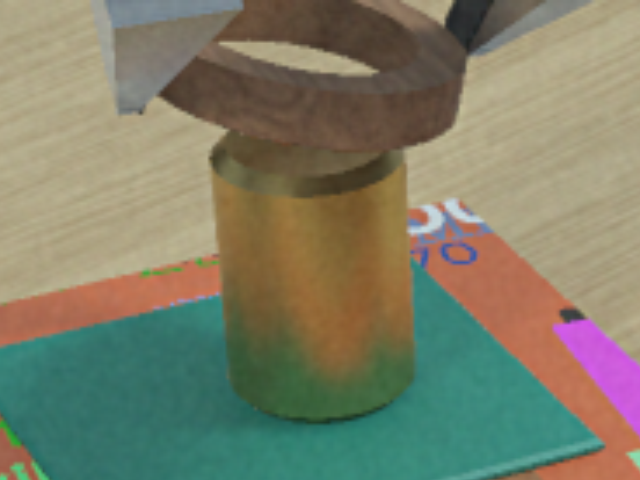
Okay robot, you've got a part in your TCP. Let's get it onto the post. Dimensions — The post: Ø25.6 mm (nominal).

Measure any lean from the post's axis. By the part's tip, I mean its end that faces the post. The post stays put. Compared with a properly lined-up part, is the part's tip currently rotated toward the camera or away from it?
The tip is rotated 4° toward the camera.
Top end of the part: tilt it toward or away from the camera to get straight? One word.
toward
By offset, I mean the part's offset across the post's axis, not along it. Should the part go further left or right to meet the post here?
right
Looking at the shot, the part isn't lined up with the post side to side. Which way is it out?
Left
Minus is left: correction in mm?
1.0 mm
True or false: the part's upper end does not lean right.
false
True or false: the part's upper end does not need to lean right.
true
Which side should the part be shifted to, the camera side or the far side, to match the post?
The camera side, 2.6 mm.
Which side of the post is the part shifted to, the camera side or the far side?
The far side, 2.6 mm.
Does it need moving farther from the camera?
No.
